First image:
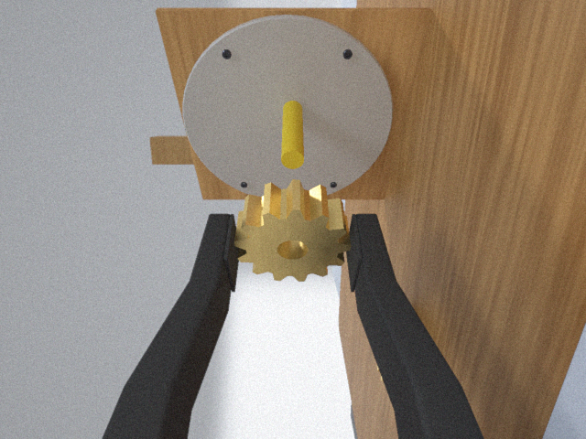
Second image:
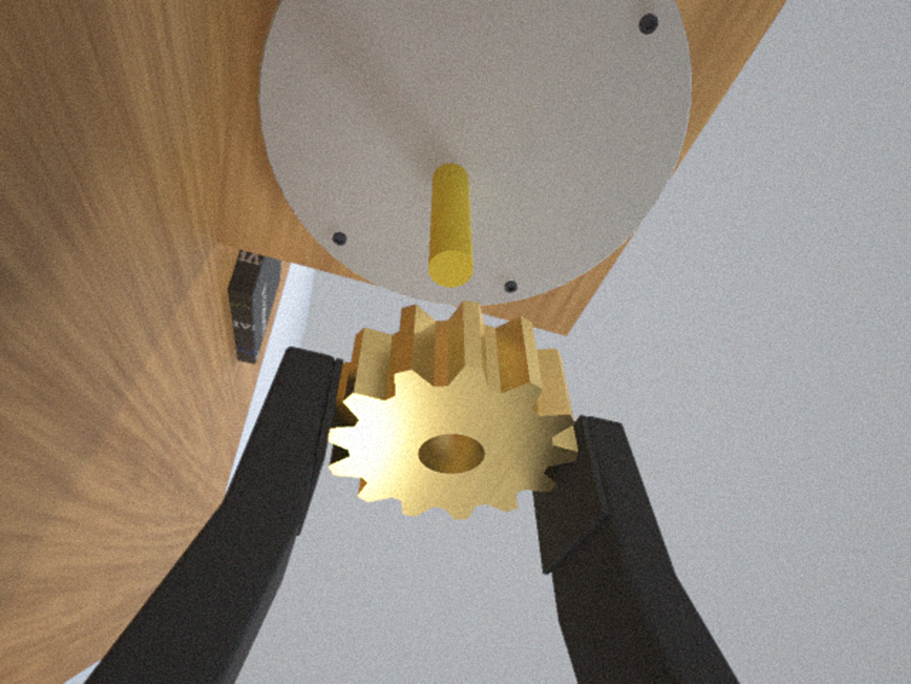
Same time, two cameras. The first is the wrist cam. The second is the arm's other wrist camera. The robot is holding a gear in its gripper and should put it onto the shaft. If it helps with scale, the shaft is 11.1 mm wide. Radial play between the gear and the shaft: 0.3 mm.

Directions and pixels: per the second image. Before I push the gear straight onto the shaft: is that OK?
Yes. It's lined up and straight, so slide it straight on.
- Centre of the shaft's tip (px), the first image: (292, 160)
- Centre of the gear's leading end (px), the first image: (292, 220)
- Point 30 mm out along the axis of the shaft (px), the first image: (292, 204)
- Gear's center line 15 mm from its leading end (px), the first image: (292, 249)
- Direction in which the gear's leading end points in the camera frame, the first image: [0.00, -0.74, 0.68]
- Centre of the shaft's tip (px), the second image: (450, 269)
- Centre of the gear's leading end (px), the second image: (451, 388)
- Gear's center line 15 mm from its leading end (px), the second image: (451, 452)
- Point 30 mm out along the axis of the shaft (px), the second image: (451, 355)
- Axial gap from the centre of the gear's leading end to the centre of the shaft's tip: 39.1 mm
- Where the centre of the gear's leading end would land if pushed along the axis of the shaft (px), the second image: (450, 269)
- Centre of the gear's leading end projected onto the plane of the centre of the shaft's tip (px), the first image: (292, 160)
